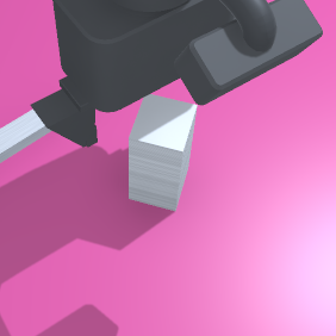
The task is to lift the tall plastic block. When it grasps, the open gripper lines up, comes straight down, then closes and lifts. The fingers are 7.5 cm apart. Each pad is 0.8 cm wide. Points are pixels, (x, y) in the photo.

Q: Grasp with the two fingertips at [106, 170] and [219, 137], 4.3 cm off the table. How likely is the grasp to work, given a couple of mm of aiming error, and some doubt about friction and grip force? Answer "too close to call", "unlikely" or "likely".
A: likely
